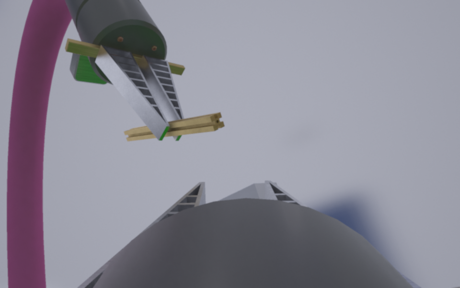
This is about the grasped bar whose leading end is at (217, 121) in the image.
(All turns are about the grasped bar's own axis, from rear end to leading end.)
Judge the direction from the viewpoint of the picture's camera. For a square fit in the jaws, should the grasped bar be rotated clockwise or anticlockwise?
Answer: clockwise
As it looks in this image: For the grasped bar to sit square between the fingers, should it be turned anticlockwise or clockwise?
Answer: clockwise
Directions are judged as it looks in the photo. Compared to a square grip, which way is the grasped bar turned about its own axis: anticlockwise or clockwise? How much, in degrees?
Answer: anticlockwise, 22 degrees
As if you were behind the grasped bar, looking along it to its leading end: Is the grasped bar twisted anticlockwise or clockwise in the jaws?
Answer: clockwise
